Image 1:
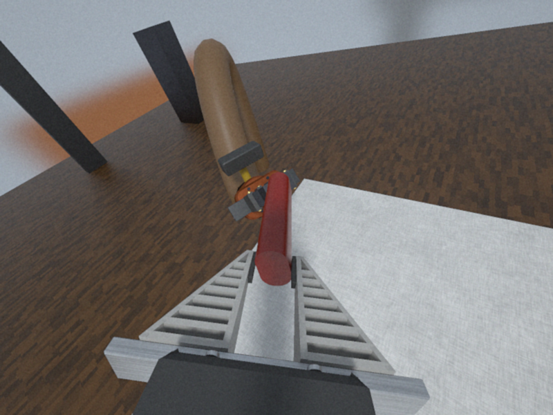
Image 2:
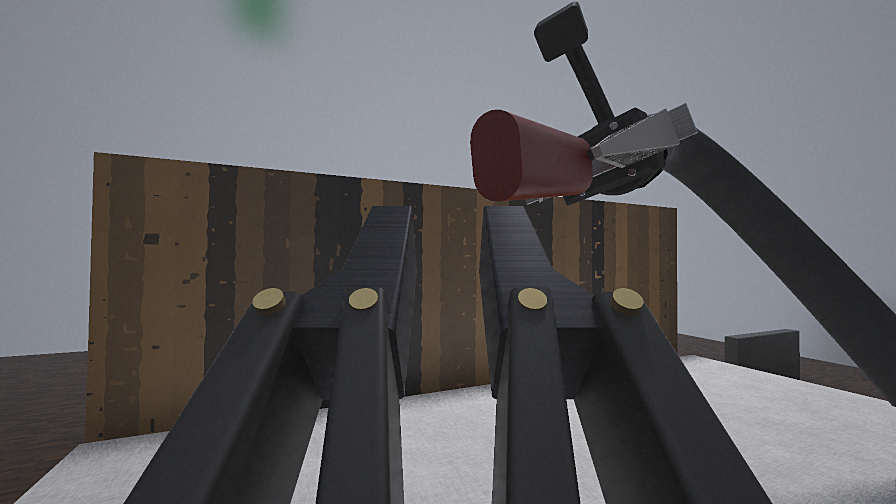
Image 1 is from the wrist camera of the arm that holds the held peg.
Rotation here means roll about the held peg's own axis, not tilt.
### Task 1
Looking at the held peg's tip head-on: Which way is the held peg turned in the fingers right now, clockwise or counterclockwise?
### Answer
Clockwise
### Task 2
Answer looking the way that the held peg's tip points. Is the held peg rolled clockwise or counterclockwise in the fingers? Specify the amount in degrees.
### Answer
16° counterclockwise
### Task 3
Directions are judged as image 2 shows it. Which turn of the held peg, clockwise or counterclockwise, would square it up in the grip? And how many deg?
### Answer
16° counterclockwise
